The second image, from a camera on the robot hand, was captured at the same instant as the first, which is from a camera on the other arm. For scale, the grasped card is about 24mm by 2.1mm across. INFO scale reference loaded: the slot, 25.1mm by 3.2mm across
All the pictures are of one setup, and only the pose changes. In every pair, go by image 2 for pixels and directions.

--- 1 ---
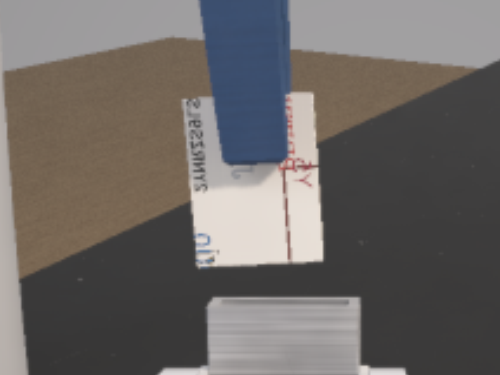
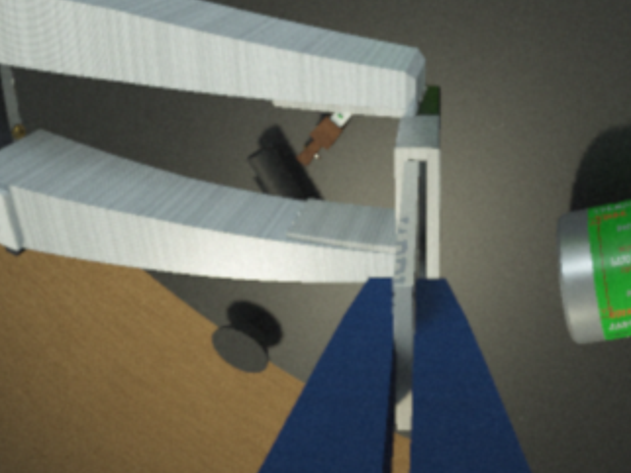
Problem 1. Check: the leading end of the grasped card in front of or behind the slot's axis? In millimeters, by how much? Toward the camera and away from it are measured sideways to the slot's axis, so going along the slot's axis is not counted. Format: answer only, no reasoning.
in front, 4.2 mm
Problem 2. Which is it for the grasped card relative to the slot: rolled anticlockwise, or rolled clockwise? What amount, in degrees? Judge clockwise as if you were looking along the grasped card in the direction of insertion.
0°
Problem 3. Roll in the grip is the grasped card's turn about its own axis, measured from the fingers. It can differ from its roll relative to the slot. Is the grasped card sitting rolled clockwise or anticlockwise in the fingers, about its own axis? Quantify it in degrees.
0°
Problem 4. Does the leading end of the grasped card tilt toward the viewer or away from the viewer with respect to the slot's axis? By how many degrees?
away, 3°
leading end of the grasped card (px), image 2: [411, 227]
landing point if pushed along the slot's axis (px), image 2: [414, 202]

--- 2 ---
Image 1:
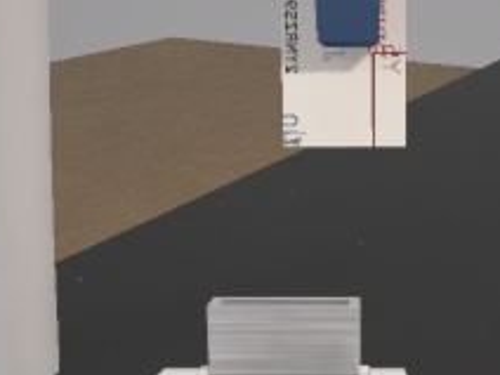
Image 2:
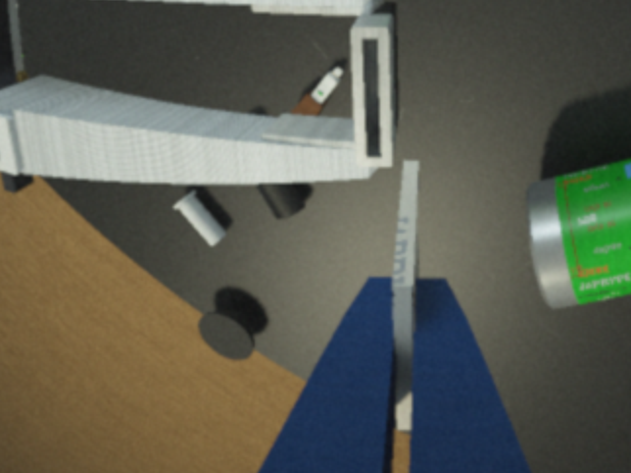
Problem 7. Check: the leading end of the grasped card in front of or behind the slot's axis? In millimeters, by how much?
behind, 10.1 mm
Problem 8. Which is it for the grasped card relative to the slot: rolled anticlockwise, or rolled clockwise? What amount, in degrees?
clockwise, 1°
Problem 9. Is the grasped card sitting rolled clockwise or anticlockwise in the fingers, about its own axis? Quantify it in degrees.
0°
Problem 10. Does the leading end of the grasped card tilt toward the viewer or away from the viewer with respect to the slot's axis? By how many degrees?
0°
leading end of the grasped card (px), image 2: [411, 227]
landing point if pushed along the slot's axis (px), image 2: [415, 153]

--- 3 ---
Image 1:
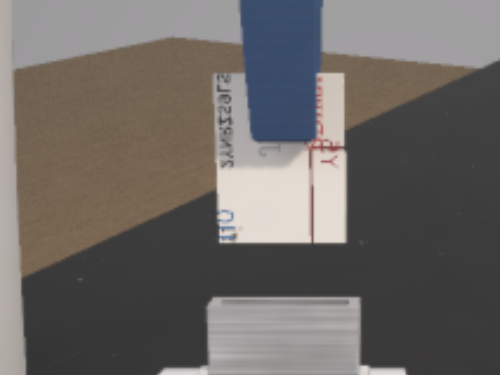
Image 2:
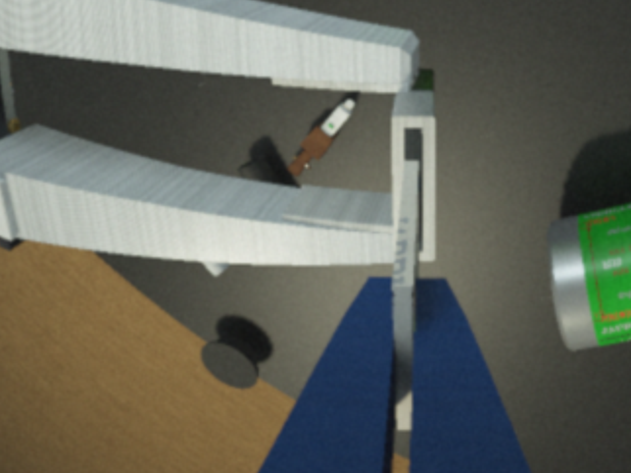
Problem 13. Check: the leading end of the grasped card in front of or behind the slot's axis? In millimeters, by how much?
0.0 mm
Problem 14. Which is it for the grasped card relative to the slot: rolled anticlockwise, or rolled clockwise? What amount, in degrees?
0°
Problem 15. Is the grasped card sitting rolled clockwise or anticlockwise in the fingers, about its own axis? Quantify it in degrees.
0°
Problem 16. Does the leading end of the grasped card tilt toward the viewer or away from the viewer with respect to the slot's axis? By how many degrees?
0°
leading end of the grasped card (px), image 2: [411, 227]
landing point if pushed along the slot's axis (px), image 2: [413, 193]

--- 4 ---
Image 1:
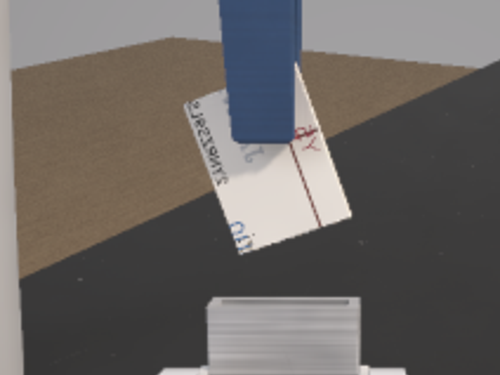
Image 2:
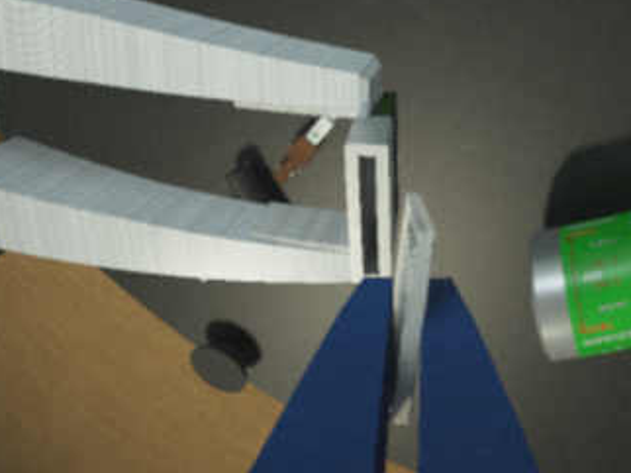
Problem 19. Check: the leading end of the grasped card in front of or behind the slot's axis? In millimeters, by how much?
behind, 0.9 mm
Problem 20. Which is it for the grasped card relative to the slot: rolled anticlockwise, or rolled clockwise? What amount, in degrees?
clockwise, 8°
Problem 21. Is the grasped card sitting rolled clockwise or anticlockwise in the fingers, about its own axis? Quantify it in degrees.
clockwise, 7°
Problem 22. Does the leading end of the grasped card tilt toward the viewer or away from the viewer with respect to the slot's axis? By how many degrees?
away, 20°
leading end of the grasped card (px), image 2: [403, 264]
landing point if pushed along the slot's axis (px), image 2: [406, 227]
